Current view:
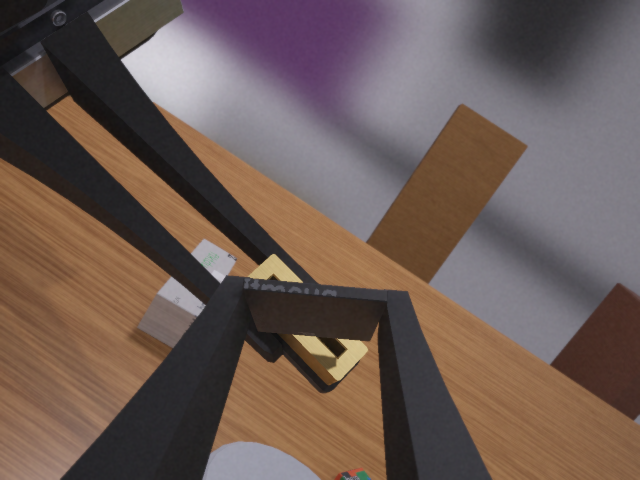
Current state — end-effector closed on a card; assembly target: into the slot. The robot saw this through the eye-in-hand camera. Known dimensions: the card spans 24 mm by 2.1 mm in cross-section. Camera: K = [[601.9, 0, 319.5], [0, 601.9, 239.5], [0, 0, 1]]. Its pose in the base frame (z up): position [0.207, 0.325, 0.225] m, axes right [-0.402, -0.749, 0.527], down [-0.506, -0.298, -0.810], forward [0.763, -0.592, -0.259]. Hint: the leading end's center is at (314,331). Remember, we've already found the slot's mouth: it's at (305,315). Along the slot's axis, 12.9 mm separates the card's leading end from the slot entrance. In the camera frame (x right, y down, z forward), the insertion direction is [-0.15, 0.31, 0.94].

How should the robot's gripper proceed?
Swing the card's tail end 8° right and 3° down in the image, pivoting on its leading end. Twist it 39° clockwise, as seen from its tail end. Move the card 6.0 mm up in the image. Then slide it straight in.

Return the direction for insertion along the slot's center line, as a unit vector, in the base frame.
[0.62, -0.54, -0.57]

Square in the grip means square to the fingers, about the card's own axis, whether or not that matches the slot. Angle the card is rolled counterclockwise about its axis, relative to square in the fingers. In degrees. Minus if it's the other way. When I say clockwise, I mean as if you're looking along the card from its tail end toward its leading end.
0

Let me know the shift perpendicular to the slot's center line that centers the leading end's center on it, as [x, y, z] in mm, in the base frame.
[4.4, 0.9, 3.9]
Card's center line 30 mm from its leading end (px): (315,292)
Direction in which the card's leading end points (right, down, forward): [-0.01, 0.36, 0.93]
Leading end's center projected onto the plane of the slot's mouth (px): (306,341)
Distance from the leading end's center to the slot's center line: 6.0 mm
